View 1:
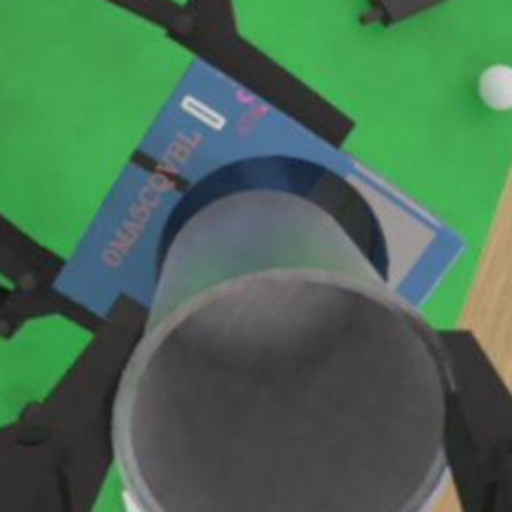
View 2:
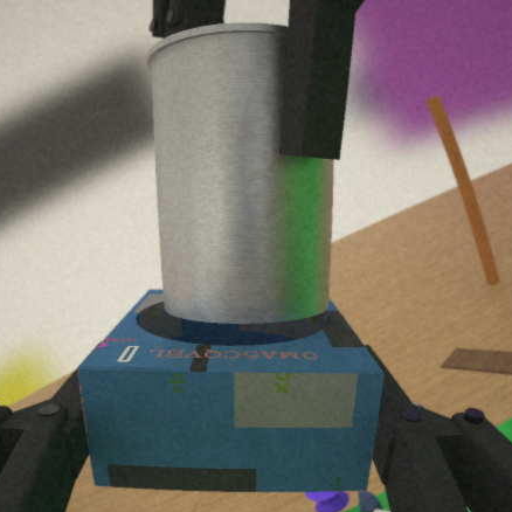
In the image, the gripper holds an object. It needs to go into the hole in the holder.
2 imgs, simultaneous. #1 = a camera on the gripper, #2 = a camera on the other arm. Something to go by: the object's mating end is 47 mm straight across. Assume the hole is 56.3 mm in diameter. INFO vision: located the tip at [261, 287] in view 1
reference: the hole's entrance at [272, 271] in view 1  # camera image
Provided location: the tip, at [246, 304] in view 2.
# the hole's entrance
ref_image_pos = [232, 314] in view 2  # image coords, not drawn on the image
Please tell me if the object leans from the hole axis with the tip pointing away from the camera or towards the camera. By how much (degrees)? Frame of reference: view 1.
0 degrees

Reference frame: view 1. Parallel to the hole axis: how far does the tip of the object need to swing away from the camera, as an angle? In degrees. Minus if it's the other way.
0

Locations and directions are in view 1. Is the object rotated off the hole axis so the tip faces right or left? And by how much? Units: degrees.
3 degrees left

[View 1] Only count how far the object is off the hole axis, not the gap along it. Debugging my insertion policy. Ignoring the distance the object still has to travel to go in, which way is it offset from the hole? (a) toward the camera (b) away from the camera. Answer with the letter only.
b

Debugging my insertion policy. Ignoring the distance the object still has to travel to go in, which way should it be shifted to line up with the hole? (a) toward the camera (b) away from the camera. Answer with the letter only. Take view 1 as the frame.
a

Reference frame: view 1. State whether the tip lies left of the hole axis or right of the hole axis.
left

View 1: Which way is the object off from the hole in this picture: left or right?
left
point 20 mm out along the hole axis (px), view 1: [275, 299]
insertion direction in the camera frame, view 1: [-0.03, -0.36, 0.93]
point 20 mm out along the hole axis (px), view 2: [233, 246]
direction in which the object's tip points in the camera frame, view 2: [0.01, 0.96, 0.30]
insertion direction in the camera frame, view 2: [-0.01, 0.94, 0.33]
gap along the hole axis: 3 mm
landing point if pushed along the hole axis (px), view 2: [246, 315]
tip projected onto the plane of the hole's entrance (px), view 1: [261, 283]
